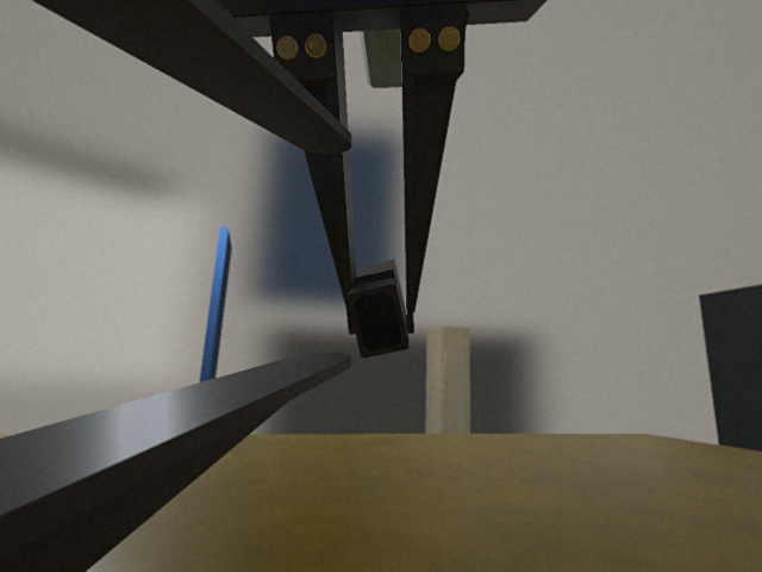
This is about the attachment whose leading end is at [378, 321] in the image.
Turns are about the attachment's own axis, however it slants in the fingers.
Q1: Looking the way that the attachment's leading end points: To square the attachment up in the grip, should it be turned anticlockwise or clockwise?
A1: Anticlockwise
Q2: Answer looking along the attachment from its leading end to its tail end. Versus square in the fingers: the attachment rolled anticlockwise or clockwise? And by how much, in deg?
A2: Anticlockwise, 11 deg
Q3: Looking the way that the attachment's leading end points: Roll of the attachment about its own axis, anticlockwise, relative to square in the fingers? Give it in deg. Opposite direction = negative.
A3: -11
